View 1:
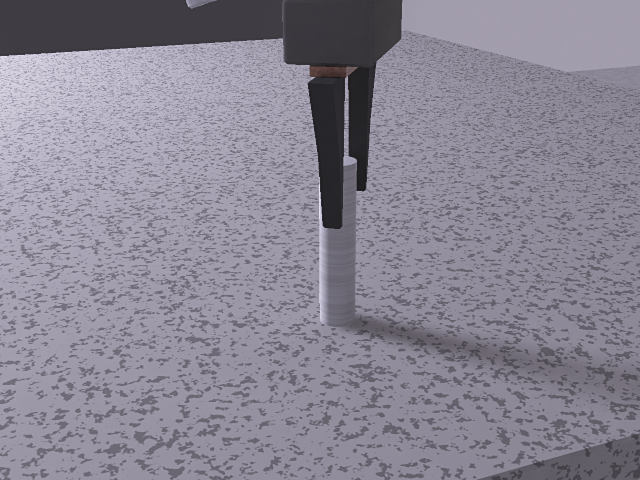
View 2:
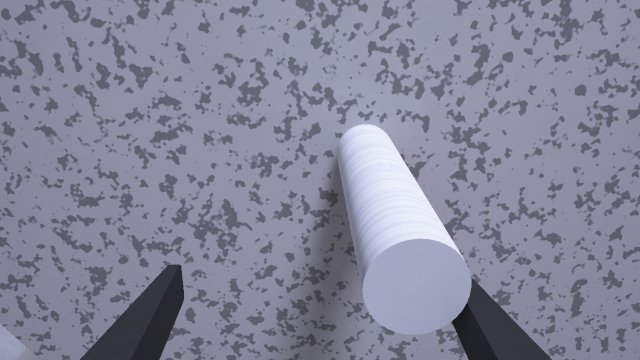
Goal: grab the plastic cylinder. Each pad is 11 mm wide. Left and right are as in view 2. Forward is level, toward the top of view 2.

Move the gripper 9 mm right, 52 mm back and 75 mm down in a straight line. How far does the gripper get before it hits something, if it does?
All the way
